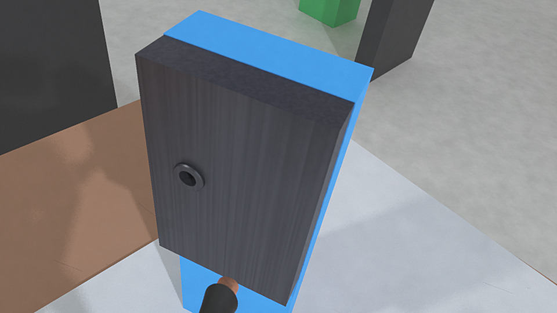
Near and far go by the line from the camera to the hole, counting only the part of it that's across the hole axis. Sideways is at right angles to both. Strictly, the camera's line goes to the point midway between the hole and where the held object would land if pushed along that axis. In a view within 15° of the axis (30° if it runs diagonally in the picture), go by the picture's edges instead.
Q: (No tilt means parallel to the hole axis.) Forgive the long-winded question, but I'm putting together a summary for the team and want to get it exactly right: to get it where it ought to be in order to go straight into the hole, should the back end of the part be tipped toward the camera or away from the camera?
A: Away
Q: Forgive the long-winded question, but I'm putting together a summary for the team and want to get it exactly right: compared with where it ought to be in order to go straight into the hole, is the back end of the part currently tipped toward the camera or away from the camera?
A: Toward
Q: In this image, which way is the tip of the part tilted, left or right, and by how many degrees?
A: Left, 4 degrees
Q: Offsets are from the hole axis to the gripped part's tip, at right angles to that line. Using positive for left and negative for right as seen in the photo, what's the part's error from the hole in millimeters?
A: -27.4 mm
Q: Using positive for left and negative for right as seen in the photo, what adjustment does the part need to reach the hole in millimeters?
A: +27.4 mm
